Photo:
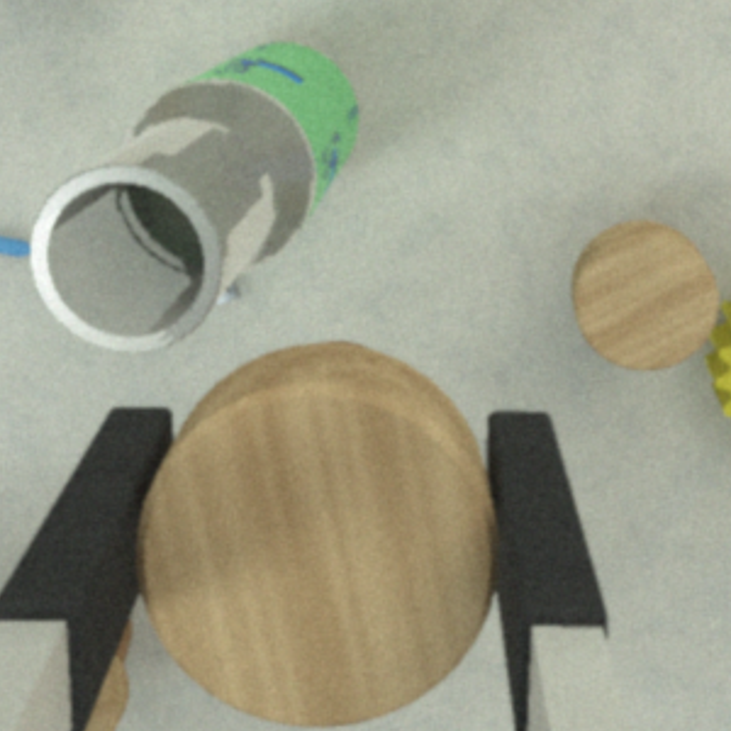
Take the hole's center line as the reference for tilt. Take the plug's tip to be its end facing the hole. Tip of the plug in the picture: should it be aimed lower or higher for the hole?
higher

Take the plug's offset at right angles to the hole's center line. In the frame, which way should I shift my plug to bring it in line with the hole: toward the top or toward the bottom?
top

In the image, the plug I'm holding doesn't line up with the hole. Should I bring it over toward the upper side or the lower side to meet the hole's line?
upper

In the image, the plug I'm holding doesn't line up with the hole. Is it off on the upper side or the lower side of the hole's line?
lower

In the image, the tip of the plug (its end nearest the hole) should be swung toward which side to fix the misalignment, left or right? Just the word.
right

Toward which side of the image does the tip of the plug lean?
Left

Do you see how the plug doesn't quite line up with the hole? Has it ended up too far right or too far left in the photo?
It's ended up too far right.

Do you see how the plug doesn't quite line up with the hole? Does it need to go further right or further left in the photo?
It needs to go further left.

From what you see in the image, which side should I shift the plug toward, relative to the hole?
The left
